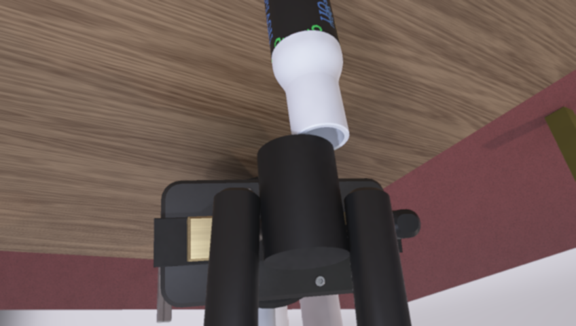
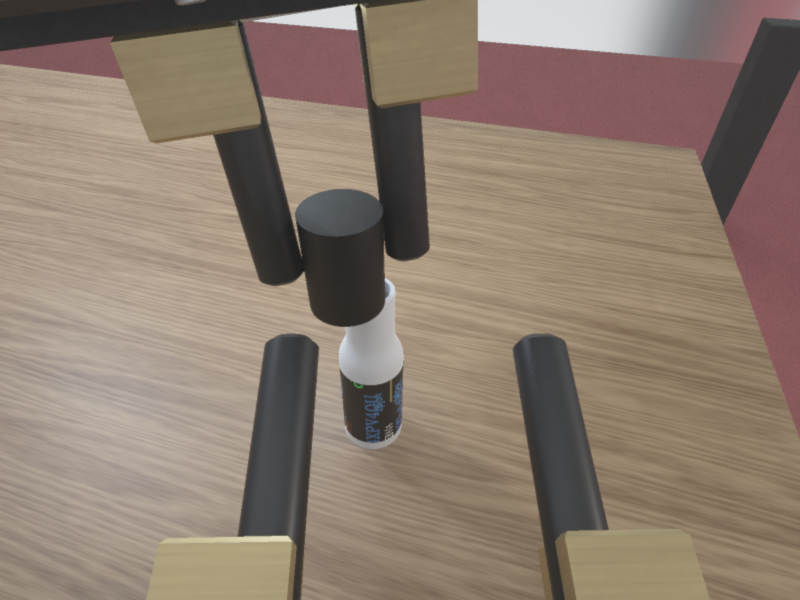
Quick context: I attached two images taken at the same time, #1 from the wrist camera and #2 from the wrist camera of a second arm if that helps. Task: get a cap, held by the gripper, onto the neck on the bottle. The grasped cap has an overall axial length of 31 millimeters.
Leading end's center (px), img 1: (295, 152)
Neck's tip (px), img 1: (321, 140)
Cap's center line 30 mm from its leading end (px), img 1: (306, 255)
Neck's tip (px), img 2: (369, 289)
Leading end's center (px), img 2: (347, 301)
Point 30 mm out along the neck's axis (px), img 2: (366, 201)
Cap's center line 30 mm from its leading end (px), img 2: (339, 214)
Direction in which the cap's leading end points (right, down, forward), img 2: [0.00, 0.74, 0.67]
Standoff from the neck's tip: 1 mm
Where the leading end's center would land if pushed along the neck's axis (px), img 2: (347, 302)
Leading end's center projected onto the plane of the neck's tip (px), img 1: (295, 150)
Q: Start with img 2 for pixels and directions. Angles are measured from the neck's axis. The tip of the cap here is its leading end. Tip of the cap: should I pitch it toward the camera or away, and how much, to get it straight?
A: Toward, 2.5°
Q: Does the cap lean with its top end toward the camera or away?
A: toward
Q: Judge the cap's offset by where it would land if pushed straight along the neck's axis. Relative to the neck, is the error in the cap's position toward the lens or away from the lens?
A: Toward the lens
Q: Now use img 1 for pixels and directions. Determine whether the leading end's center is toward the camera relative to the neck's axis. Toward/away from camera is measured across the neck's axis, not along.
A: No
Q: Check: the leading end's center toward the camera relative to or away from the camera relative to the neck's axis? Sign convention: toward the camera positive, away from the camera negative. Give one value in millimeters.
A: -4
